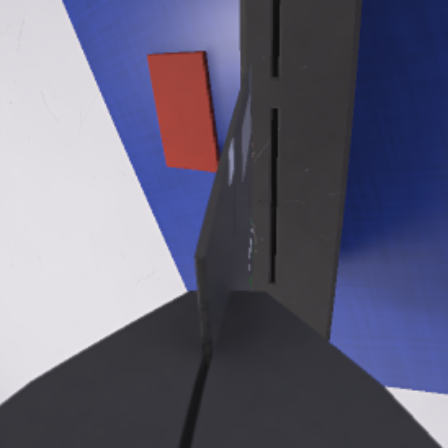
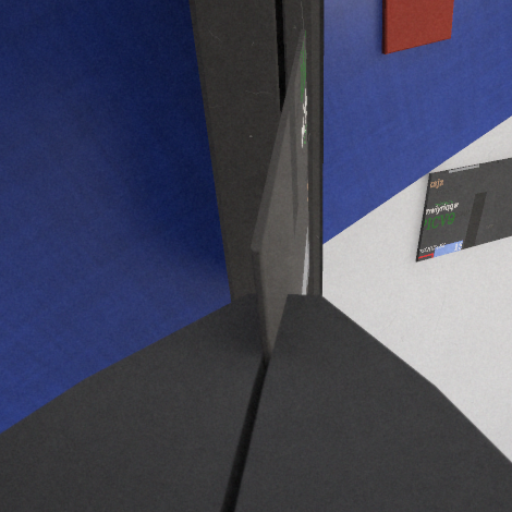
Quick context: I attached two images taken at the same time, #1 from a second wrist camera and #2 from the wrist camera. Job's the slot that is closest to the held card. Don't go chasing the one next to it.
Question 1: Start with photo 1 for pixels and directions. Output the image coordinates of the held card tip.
[250, 170]
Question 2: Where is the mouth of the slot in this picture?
[273, 203]
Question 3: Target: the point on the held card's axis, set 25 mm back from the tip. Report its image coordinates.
[244, 216]
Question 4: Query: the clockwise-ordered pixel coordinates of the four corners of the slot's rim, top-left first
[271, 111], [278, 112], [275, 281], [270, 280]
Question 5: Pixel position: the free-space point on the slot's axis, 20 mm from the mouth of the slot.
[270, 242]
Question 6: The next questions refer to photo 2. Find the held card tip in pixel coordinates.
[305, 165]
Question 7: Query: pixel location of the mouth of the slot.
[282, 88]
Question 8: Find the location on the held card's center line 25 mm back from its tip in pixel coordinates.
[300, 213]
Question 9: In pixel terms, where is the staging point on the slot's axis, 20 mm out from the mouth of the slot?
[277, 111]
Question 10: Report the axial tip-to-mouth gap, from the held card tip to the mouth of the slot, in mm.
9.4 mm
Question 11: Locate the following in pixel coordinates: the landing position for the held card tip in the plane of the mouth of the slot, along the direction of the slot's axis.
[306, 152]
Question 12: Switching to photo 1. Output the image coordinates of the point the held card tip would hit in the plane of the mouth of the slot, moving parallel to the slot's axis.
[253, 155]
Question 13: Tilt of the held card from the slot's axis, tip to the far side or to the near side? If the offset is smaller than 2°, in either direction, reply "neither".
far side
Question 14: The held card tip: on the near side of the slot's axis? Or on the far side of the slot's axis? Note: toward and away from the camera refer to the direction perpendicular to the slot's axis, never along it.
near side
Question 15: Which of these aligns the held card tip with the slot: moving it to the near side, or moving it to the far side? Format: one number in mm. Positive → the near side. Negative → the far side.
-13.5
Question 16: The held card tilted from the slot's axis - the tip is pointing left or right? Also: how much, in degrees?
left, 1°
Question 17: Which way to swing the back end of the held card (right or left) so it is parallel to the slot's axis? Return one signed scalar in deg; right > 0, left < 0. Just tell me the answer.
-1
